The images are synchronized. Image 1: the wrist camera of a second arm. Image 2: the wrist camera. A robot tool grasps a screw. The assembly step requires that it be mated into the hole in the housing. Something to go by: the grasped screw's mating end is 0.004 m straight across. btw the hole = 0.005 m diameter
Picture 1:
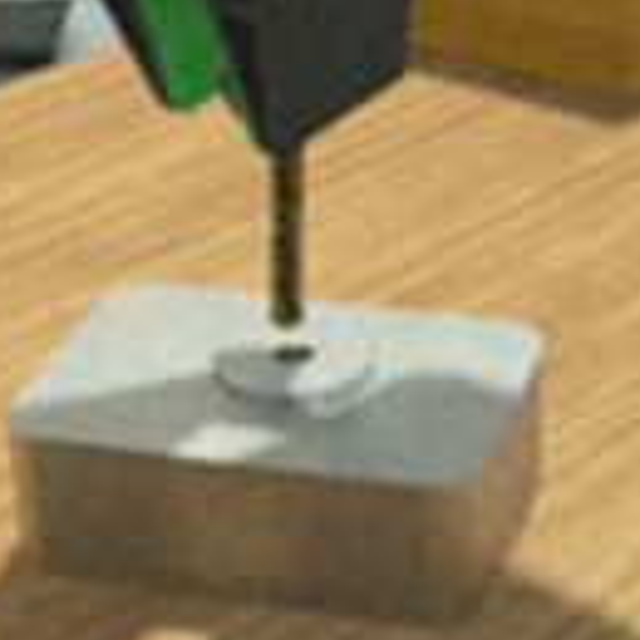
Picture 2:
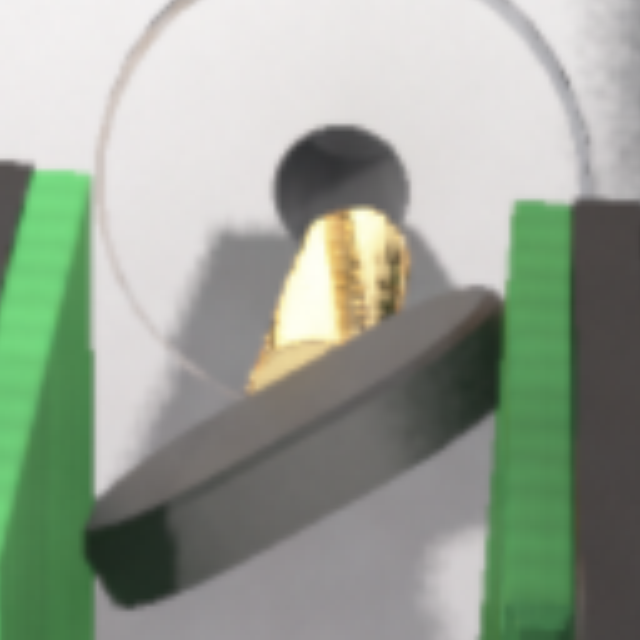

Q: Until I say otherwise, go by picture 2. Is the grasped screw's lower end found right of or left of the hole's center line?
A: right
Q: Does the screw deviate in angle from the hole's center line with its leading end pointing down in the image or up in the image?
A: down
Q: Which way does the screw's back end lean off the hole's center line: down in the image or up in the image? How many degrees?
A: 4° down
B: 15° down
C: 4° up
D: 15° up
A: C
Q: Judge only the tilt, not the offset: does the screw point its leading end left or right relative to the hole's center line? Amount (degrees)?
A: 1° right
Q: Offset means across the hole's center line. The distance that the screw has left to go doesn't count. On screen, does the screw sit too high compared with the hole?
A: No
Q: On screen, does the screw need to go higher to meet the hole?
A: Yes
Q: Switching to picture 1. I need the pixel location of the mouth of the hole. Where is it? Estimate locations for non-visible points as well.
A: [294, 354]
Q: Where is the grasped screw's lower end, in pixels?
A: [286, 323]
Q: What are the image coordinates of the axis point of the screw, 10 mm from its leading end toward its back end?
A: [286, 236]
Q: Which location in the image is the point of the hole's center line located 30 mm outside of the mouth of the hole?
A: [281, 96]
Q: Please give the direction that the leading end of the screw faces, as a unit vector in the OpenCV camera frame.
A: [-0.02, 0.87, 0.49]
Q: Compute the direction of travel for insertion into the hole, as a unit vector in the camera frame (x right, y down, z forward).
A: [0.02, 0.84, 0.55]
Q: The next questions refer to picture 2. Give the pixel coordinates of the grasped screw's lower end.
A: [354, 262]
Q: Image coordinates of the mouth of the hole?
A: [341, 191]
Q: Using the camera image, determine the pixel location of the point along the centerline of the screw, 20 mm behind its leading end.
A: [317, 389]
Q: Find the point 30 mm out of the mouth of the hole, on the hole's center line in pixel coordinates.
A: [297, 452]
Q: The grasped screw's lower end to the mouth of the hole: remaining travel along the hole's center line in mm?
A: 4.5 mm
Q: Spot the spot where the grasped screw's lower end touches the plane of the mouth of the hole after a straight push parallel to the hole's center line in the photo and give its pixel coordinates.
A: [359, 229]
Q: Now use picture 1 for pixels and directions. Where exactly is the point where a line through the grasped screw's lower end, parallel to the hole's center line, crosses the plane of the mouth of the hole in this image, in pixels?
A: [288, 360]
